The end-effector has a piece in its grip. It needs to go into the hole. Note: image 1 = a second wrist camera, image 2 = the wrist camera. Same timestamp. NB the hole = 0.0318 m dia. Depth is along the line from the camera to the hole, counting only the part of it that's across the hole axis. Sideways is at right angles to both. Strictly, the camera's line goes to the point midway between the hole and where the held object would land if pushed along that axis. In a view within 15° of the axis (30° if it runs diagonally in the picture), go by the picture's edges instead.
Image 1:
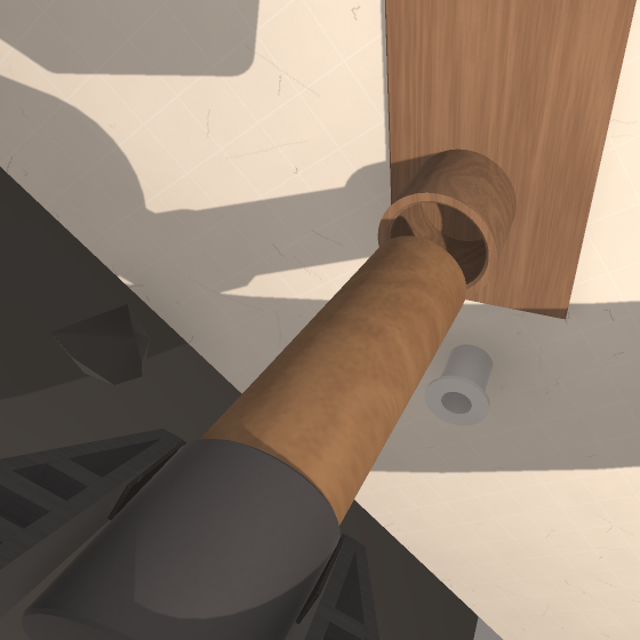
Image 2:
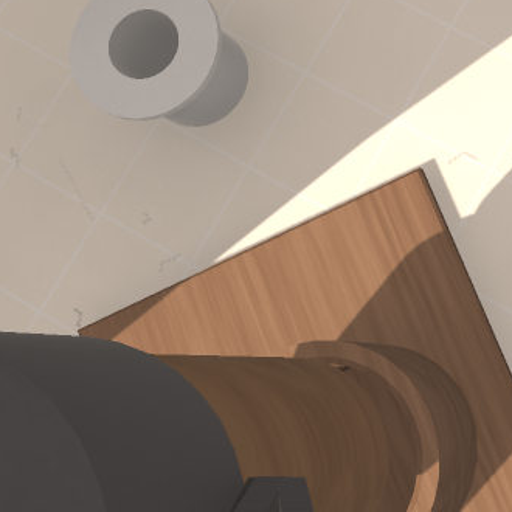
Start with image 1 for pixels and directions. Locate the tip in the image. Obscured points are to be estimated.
(420, 277)
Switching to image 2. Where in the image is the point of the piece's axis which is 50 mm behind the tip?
(173, 498)
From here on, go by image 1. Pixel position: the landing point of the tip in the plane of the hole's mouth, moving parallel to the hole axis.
(434, 253)
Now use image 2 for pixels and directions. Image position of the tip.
(290, 461)
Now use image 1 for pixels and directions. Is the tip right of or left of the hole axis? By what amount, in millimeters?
0.0 mm
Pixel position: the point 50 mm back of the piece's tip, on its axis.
(337, 391)
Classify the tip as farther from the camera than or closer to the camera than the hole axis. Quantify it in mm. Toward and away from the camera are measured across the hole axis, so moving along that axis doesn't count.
Farther, 1.8 mm
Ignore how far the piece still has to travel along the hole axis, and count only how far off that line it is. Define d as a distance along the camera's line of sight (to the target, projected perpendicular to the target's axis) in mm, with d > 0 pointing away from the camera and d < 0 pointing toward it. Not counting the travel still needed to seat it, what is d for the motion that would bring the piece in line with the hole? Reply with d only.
-1.8
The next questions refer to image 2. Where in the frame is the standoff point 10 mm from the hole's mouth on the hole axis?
(298, 471)
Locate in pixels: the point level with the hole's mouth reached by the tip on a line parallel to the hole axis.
(318, 454)
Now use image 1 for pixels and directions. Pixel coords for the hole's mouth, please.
(436, 249)
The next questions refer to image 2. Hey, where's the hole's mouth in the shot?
(318, 466)
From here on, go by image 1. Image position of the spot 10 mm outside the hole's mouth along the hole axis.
(427, 266)
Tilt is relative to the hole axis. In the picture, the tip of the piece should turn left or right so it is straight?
left
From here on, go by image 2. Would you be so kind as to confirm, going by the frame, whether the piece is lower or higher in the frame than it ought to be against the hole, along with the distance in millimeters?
Higher, 1.8 mm
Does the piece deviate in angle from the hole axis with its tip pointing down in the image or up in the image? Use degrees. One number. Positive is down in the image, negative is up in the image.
-1.1
